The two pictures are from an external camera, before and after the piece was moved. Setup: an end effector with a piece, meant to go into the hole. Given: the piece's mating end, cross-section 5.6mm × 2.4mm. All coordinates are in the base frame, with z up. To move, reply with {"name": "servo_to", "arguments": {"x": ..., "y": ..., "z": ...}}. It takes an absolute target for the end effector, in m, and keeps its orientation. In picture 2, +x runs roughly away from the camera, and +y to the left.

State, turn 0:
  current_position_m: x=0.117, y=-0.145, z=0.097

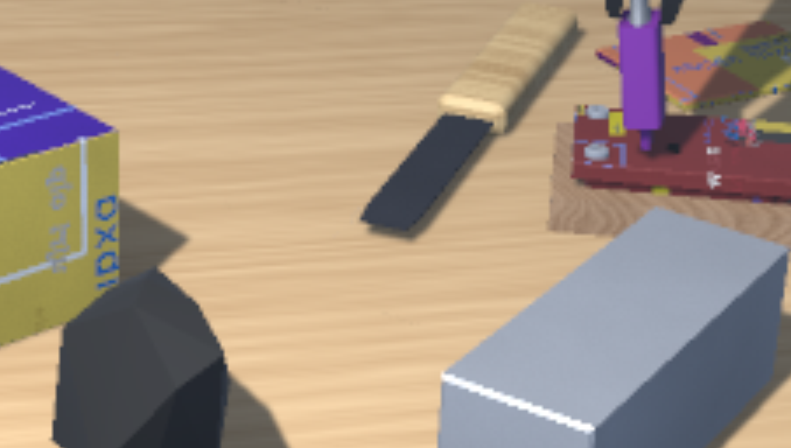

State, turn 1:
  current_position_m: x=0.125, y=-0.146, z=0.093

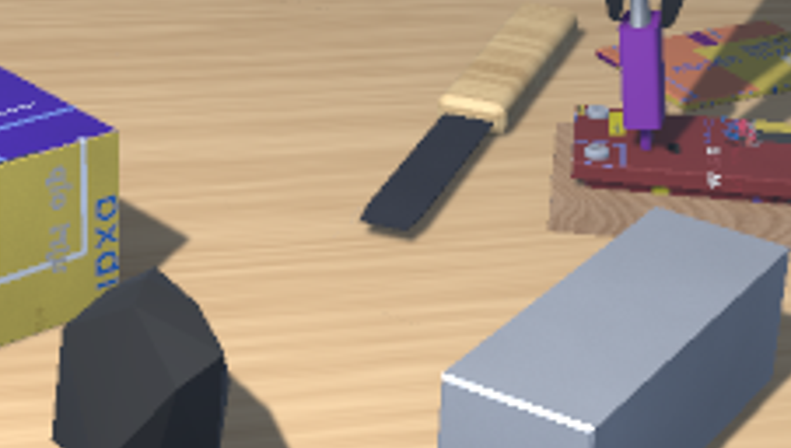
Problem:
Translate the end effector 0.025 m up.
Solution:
{"name": "servo_to", "arguments": {"x": 0.125, "y": -0.146, "z": 0.118}}
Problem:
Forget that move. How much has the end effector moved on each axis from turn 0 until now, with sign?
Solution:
x=0.008, y=-0.001, z=-0.004
